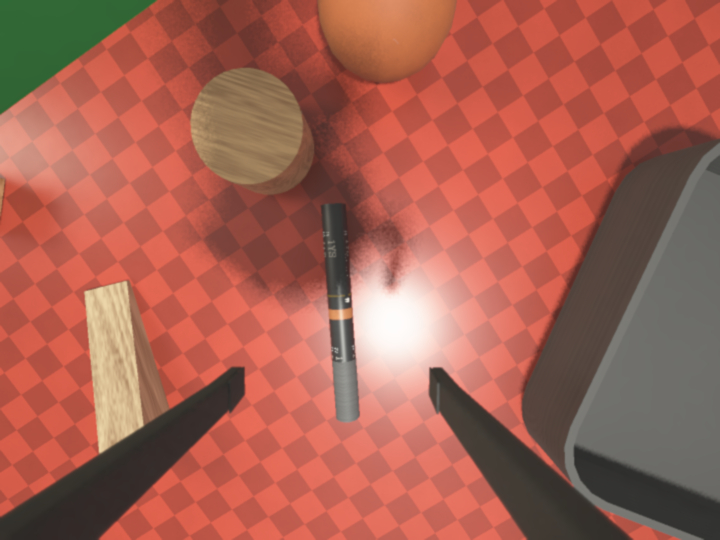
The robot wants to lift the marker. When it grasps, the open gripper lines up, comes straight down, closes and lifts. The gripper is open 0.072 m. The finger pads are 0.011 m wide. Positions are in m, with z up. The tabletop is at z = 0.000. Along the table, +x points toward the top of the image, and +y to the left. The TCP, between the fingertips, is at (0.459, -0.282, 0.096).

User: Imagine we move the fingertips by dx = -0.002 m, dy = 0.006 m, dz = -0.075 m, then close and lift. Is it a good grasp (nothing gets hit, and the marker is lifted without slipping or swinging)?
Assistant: No.

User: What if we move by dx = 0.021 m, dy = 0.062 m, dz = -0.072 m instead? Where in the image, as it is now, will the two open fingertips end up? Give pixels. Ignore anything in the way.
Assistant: (183, 296) and (302, 296)

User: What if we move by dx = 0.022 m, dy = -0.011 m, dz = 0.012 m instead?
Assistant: (264, 334) and (468, 335)

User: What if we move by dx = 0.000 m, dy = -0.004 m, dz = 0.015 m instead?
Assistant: (240, 397) and (447, 398)

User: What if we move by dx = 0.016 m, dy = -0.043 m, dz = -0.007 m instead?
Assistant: (355, 334) and (531, 335)

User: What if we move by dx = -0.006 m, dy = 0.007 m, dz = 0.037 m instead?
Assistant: (177, 453) and (428, 455)

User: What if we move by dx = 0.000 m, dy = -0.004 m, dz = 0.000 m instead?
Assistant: (255, 380) and (439, 381)

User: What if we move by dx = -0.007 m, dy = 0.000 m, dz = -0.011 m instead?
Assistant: (256, 384) and (424, 385)
